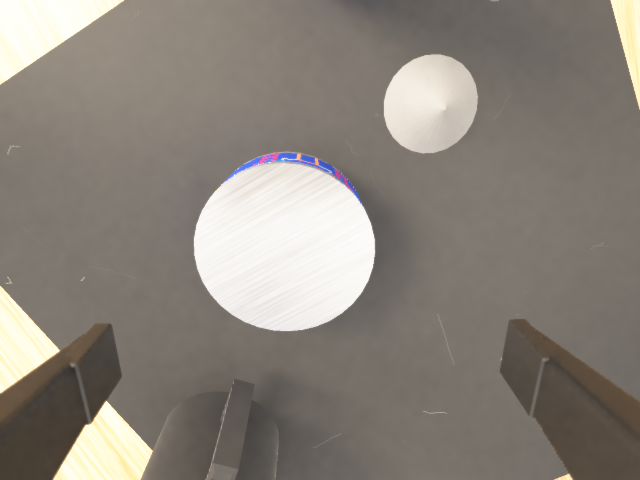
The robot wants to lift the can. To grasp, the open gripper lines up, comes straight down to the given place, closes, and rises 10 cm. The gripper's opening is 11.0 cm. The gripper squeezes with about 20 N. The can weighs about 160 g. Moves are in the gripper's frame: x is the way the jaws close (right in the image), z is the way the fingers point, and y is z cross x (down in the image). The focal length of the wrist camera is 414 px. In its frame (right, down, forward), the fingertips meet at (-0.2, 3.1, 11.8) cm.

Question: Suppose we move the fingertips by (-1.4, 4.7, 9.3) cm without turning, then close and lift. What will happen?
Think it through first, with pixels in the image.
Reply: Open fingertips: (182, 322) and (388, 319)
Their height above the table: 2.3 cm
Way in: clear.
The fingers overlap it by 1.2 cm from their tips.
They meet a corner or a slope.
That's too steep for friction to hold.
Answer: It slips out as the fingers close.
